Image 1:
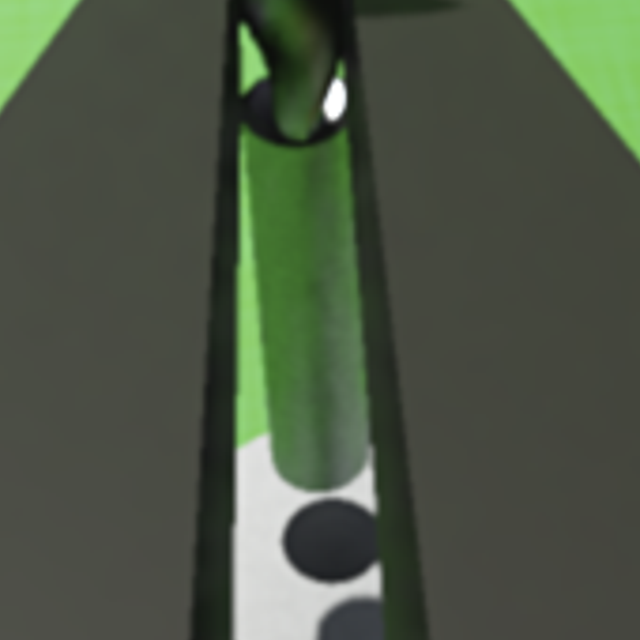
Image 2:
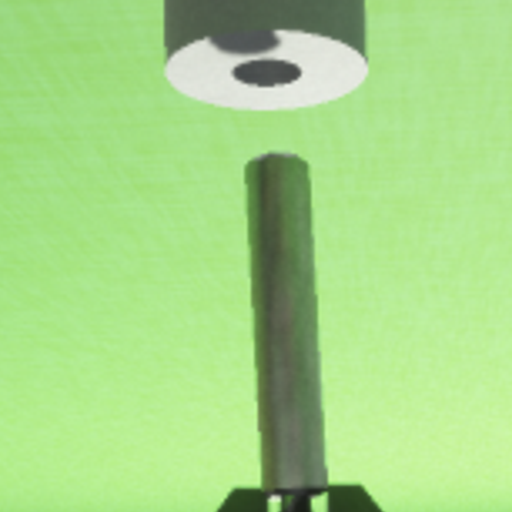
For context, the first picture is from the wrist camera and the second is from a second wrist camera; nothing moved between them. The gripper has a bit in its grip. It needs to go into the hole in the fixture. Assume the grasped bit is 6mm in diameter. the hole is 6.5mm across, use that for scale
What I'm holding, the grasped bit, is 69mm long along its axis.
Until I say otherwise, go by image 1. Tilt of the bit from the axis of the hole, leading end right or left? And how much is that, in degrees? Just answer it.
1.5° right
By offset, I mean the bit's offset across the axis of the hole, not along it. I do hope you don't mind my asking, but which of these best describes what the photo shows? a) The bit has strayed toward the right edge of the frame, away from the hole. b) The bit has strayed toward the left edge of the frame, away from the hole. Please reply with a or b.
b
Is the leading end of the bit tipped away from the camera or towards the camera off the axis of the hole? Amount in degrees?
0.9° away
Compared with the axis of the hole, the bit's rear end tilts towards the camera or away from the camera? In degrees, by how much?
0.9° towards
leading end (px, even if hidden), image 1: (320, 457)
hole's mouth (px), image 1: (332, 540)
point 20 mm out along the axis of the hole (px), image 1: (329, 334)
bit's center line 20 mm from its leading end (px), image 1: (306, 240)
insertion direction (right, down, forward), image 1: [0.00, 0.77, 0.64]
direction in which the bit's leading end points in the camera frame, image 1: [0.02, 0.76, 0.65]
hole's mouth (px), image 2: (266, 73)
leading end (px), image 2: (276, 161)
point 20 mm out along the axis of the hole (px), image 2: (273, 286)
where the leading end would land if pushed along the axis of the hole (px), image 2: (274, 73)
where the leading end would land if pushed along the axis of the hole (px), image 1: (322, 538)
